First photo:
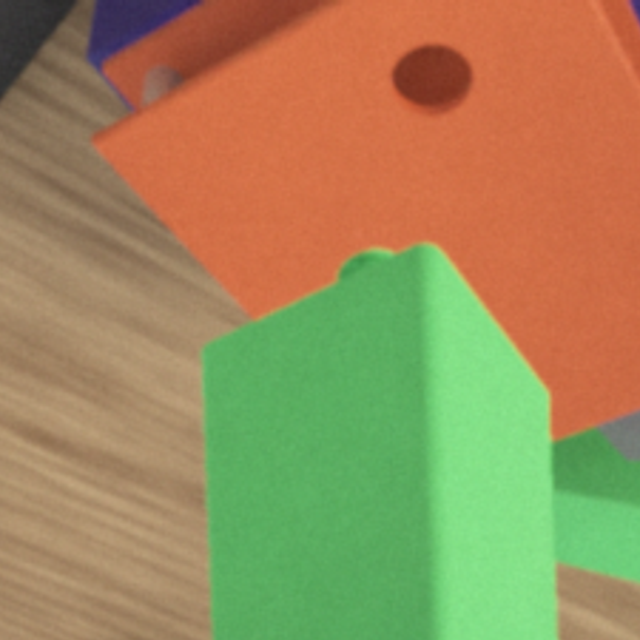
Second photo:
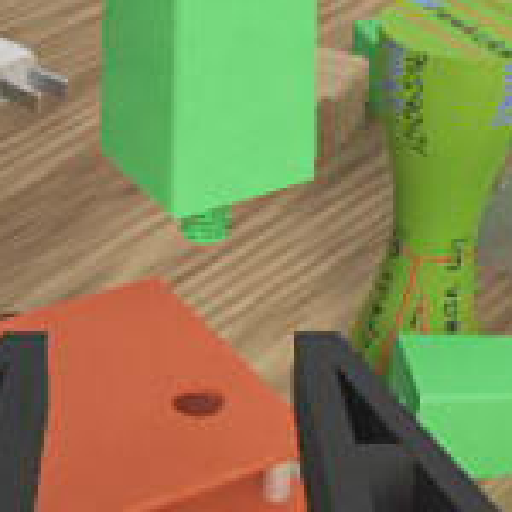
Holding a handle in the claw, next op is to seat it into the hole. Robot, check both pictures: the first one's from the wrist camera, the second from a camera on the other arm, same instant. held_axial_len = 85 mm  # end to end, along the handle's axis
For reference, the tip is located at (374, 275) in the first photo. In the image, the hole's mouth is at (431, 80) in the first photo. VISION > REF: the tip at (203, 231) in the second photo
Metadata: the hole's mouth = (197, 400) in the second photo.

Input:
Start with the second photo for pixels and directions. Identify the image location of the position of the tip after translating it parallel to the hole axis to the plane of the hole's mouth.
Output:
(197, 379)
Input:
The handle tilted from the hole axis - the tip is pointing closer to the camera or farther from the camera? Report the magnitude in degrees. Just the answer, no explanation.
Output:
2° farther
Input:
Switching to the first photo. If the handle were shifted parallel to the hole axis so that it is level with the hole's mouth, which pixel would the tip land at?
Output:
(377, 82)
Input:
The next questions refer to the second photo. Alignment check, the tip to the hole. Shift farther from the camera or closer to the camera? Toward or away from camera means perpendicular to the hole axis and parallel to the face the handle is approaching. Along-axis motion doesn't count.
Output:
Closer
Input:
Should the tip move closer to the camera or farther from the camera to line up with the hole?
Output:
Closer
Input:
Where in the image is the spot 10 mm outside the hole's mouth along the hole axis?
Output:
(199, 353)
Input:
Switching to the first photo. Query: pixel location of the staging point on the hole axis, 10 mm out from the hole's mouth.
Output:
(432, 141)
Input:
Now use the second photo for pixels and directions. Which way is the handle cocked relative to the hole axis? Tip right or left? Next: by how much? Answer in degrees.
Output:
1° right
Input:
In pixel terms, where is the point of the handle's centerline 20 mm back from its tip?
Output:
(205, 122)
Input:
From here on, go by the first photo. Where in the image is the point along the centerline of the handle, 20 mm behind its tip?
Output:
(380, 429)
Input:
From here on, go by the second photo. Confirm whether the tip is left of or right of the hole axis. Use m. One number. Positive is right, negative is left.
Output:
0.000
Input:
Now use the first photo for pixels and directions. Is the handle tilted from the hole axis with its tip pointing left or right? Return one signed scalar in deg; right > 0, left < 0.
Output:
-2
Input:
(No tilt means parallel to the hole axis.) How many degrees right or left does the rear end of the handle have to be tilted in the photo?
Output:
2° left.
